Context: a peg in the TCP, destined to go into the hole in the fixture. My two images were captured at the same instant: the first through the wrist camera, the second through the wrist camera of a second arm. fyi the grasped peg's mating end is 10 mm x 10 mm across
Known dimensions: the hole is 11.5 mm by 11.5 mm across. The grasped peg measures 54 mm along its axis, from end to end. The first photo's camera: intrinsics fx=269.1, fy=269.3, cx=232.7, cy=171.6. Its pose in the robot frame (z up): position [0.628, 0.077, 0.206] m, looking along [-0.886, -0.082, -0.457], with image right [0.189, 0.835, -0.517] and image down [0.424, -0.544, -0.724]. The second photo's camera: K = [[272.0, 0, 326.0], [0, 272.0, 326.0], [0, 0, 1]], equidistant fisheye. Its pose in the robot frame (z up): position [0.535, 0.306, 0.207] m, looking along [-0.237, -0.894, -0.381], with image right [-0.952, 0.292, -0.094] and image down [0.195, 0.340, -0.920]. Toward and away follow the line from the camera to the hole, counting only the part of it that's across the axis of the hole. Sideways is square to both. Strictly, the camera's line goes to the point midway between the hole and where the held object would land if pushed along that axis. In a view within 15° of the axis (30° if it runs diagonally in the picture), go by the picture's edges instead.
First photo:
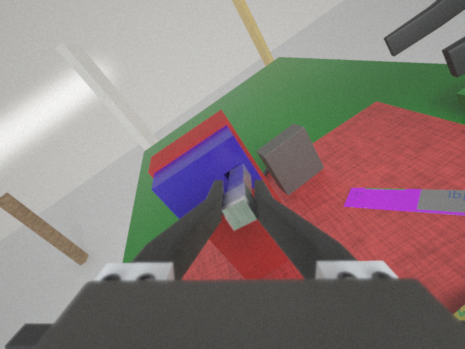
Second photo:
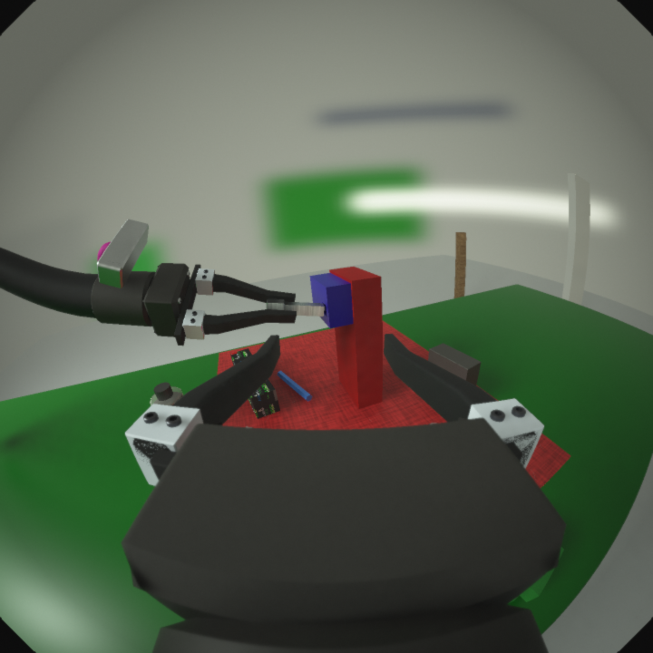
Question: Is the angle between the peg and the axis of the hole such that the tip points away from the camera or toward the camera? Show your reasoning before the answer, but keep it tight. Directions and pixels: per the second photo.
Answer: If it were straight, the peg would be seen about 76° from end-on
It's seen about 81° from end-on
Its tail end leans 81 - 76 = 5° away from the camera, so its tip points toward the camera
Answer: Toward
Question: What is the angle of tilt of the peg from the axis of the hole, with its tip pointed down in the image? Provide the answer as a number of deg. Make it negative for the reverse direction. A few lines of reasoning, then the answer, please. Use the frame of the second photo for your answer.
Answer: Tip at (323, 309)
50 mm back along its center line: (270, 307)
If it were straight, that would be at (271, 319)
The difference has a component of 12.0 px up in the image
At about 1.07 px/mm, that's 12.0 / 1.07 = 11.2 mm
Its tail end leans asin(11.2 / 50) = 13° that way, so its tip points down in the image
Answer: 13
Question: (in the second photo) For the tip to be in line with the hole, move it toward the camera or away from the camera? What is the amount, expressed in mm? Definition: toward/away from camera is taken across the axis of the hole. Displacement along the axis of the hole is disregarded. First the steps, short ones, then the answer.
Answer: The second photo: tip at (323, 309), hole at (324, 309)
The first photo: tip at (240, 173), hole at (235, 176)
Let g be the gap along the axis, d the offset away from the second photo's camera, and s the offset downward in the second photo
s ≈ 0.1 mm
In the second photo it looks 1.2 mm out along the axis: 0.97 g + 0.24 d = 1.2
In the first photo it looks 3.8 mm across the axis (right is positive): -0.87 d + 0.49 s = 3.8
Solving: g = 2.3 mm, d = -4.3 mm
Answer: 4.3 mm away
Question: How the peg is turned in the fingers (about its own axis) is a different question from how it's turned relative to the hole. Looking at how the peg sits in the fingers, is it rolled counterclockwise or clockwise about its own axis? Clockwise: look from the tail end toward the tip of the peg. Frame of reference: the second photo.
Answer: Counterclockwise
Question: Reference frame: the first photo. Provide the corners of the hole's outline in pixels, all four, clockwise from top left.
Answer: (223, 174), (238, 165), (247, 177), (232, 187)
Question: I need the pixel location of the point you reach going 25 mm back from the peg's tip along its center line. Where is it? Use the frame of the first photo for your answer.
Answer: (240, 189)
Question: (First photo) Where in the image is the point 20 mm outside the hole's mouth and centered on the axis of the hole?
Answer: (242, 191)
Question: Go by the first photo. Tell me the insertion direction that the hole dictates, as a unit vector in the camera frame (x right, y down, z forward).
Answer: [-0.19, -0.42, 0.89]
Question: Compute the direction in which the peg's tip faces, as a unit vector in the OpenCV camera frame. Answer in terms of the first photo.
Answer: [0.04, -0.36, 0.93]
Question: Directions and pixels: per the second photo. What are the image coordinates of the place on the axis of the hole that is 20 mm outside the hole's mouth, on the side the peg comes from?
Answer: (304, 313)
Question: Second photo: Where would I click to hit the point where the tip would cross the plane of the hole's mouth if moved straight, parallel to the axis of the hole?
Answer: (325, 309)
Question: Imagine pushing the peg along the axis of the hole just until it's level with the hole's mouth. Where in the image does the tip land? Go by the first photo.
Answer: (239, 171)
